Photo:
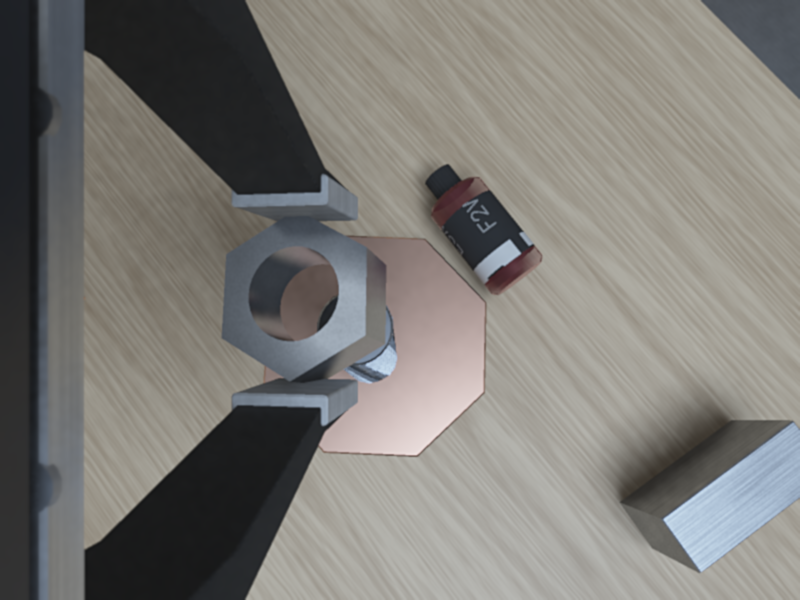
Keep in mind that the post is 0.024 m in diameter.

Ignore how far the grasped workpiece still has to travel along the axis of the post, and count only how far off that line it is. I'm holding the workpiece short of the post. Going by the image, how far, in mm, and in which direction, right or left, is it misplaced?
8.8 mm, left

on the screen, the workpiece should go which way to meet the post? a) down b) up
a

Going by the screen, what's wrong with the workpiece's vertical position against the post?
It's high

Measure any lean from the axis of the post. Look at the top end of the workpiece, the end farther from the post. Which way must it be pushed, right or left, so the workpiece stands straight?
Right

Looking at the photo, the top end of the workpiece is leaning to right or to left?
left

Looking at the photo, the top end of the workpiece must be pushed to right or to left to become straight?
right
